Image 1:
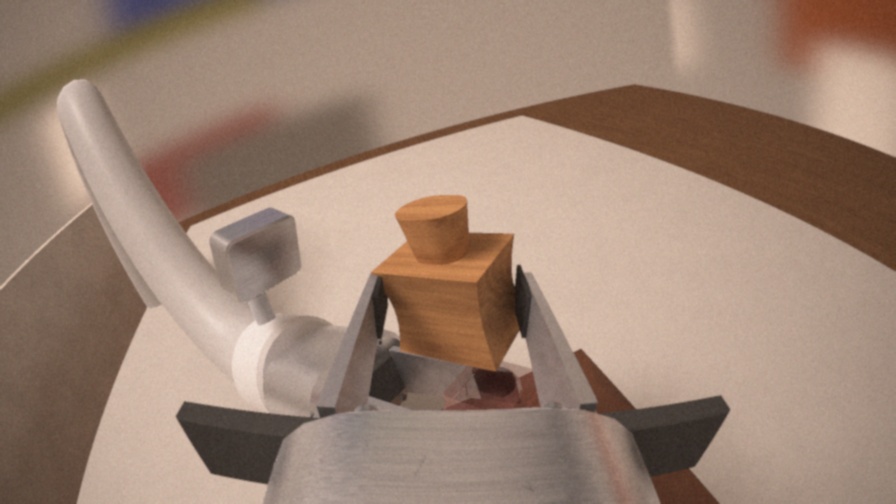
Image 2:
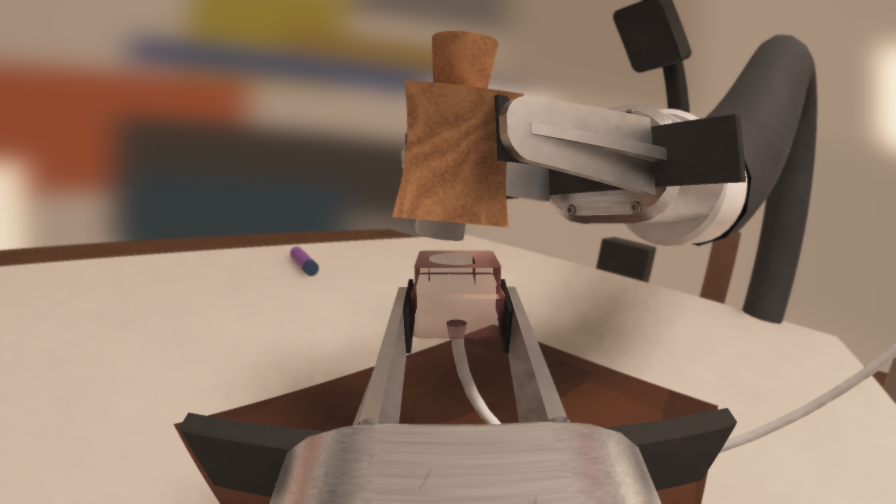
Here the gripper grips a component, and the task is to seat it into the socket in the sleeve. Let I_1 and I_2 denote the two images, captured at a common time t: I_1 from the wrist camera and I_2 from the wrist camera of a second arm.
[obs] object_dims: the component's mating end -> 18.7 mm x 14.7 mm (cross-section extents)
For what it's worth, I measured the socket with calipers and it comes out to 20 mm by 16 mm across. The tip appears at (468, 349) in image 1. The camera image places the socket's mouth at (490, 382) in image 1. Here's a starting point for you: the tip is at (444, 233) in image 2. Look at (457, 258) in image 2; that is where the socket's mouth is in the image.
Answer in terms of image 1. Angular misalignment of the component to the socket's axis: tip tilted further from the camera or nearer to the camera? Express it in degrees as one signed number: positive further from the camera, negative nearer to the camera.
+3
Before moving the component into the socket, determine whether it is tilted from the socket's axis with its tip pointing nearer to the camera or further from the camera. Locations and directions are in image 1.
further
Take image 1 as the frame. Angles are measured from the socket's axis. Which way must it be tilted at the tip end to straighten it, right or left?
left
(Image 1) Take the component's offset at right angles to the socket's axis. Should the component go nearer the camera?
Yes
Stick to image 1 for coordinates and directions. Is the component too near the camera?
No
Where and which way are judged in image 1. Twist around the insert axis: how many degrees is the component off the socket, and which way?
3°, counterclockwise
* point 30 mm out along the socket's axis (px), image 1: (485, 319)
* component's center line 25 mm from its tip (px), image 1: (454, 297)
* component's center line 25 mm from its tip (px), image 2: (452, 154)
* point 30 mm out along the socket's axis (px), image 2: (457, 171)
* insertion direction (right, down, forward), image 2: [0.00, 0.98, 0.20]
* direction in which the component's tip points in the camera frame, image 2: [-0.10, 0.96, 0.25]
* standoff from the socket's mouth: 10.4 mm
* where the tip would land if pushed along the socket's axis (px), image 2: (444, 266)
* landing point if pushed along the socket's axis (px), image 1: (470, 369)
